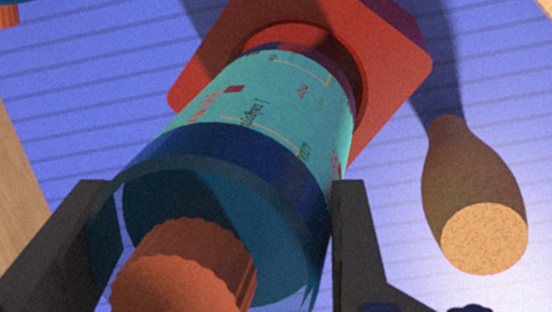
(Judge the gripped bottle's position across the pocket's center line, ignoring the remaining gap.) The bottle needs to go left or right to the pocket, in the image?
Right

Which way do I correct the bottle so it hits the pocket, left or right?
right

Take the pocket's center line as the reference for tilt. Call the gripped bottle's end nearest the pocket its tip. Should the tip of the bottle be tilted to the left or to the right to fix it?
The tip should be tilted to the left.

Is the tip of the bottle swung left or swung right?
It's swung right.

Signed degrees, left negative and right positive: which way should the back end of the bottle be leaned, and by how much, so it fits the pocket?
+3.6°

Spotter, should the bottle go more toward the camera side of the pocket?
Yes
